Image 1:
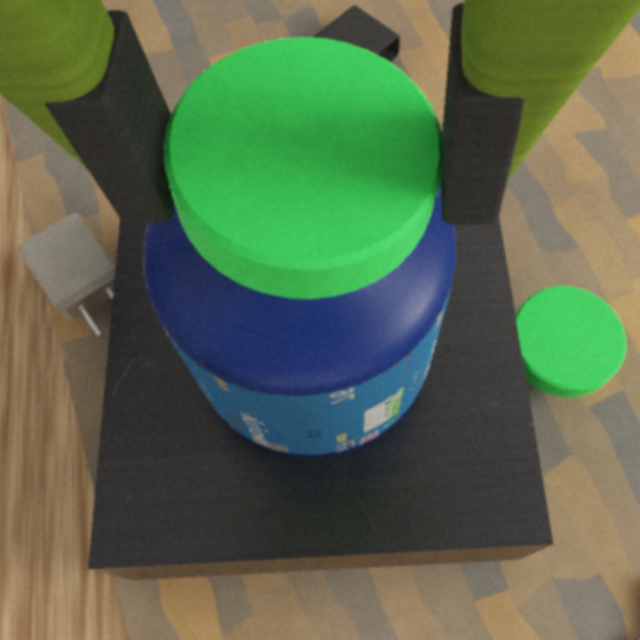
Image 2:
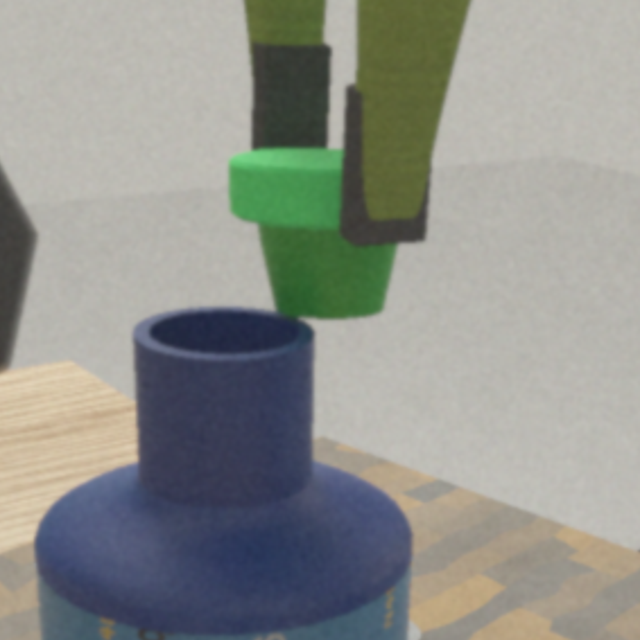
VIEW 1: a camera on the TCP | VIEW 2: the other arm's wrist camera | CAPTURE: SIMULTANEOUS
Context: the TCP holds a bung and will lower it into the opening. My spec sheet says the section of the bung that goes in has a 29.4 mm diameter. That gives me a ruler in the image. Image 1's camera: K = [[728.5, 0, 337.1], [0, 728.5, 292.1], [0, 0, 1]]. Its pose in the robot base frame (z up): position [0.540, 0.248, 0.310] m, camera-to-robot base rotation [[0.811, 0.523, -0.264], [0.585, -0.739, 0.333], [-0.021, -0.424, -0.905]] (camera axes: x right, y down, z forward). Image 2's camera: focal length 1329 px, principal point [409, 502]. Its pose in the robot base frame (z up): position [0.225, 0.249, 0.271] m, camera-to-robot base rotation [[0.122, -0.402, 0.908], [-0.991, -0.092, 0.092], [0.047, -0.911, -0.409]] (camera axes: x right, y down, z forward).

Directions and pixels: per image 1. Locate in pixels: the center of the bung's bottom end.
[304, 242]
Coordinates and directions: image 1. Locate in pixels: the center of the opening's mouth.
[284, 133]
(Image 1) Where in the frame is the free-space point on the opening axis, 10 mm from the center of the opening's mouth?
[279, 100]
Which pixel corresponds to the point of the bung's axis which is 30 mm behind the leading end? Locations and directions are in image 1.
[305, 144]
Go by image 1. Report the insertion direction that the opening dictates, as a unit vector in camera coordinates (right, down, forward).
[0.02, 0.42, 0.91]
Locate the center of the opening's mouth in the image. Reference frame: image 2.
[224, 331]
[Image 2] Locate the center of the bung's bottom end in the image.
[329, 307]
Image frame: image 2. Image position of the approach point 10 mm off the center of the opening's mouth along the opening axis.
[224, 282]
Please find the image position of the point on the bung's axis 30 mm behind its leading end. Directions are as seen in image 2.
[329, 163]
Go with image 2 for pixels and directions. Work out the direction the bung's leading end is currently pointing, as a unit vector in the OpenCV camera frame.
[-0.02, 0.94, 0.35]
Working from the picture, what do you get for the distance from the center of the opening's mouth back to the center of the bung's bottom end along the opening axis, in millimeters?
1.2 mm
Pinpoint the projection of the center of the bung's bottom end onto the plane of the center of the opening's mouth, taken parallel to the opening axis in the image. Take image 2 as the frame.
[329, 313]
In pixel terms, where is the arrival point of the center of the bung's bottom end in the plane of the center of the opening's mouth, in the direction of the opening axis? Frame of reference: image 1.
[304, 245]
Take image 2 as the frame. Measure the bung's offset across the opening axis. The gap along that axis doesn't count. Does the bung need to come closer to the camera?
Yes.
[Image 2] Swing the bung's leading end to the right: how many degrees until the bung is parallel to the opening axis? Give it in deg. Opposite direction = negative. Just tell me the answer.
-1
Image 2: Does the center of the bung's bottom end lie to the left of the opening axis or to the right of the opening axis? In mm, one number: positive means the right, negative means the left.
21.4
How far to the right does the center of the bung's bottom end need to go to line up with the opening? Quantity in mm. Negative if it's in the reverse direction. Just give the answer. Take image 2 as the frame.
-21.4
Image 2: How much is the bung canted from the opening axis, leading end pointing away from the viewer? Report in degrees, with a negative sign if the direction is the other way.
-4
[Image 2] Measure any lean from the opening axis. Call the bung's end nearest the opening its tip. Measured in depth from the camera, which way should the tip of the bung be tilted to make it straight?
Away from the camera
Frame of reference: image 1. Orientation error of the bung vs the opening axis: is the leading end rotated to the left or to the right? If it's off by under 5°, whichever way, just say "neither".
neither
